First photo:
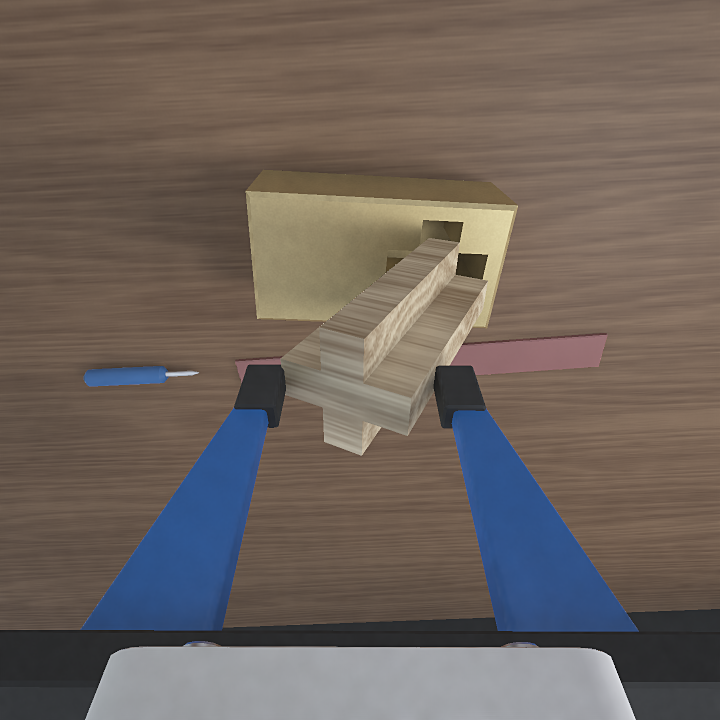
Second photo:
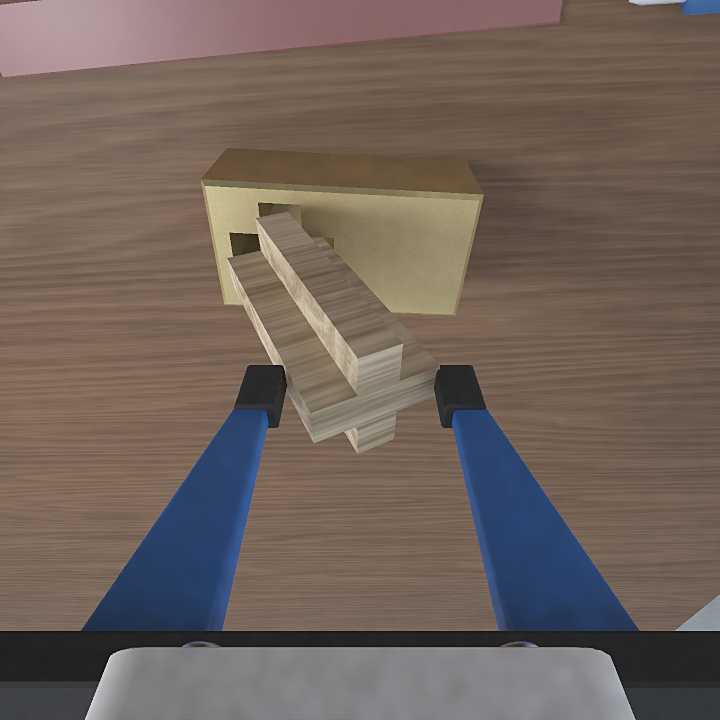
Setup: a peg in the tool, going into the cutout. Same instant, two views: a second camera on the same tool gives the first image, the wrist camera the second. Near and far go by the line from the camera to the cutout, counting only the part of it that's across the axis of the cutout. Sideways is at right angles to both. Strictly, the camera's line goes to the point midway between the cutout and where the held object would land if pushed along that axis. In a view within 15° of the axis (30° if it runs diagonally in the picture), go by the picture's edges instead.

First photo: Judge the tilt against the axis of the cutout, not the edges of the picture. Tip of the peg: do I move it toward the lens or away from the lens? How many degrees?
Toward the lens, 14°

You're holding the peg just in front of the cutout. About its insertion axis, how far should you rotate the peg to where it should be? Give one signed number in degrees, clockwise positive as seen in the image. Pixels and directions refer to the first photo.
+3°

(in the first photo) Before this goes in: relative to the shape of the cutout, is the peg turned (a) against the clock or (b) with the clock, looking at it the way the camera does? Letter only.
a

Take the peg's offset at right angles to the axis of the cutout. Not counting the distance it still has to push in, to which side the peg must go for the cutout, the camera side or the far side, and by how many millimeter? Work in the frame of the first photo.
To the camera side, 1.8 mm.

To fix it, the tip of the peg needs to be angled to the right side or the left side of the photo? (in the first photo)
It needs to be angled to the left side.

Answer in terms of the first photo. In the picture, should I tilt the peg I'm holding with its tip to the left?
Yes

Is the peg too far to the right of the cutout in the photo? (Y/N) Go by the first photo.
N
